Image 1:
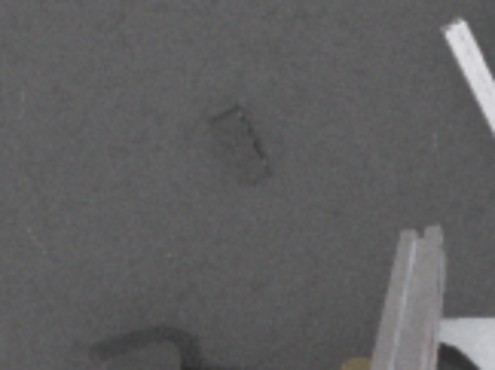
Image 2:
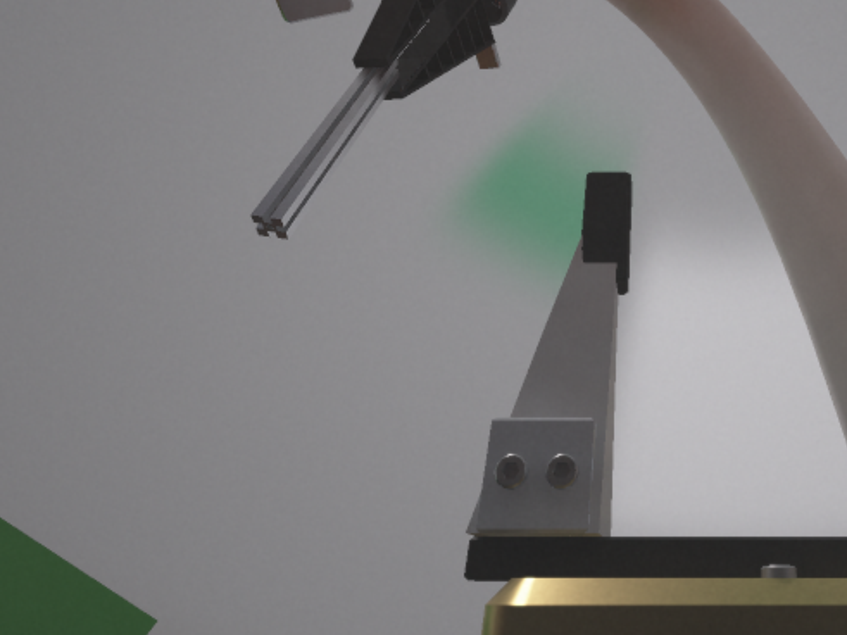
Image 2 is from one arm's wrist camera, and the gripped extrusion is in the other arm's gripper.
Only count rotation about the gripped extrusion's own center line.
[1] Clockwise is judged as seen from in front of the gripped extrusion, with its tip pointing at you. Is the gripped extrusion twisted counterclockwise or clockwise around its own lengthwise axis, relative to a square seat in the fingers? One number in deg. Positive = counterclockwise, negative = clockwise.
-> -15.3

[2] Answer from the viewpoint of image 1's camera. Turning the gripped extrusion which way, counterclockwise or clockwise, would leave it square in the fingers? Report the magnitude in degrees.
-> Clockwise, 15.3 degrees

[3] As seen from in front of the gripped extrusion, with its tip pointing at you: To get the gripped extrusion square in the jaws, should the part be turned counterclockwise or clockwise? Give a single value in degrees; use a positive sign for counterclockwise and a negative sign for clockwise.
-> 15.3

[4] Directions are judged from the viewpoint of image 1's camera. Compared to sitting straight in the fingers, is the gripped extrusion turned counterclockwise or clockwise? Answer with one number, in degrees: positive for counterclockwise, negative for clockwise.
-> 15.3
